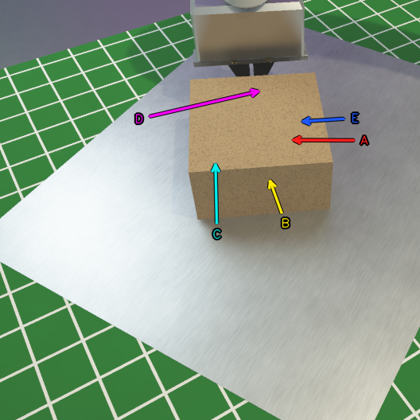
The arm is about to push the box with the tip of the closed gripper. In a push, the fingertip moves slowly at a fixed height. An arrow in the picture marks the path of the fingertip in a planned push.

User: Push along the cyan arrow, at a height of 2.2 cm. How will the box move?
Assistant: It slides, and turns clockwise by about 15° (seen from above).
